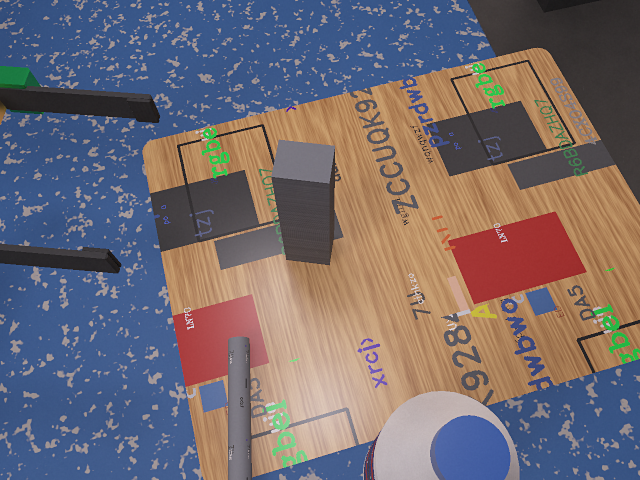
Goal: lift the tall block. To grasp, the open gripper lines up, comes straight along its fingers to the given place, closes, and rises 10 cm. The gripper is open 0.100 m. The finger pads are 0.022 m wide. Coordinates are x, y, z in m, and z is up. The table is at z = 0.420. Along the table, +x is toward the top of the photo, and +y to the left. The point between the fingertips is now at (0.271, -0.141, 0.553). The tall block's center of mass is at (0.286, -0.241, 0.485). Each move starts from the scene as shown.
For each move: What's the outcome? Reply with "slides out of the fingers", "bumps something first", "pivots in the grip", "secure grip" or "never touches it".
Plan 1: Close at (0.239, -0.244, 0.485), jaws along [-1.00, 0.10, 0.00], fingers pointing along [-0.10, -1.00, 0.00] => bumps something first
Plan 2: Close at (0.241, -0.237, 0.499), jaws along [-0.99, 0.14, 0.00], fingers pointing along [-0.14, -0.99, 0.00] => bumps something first
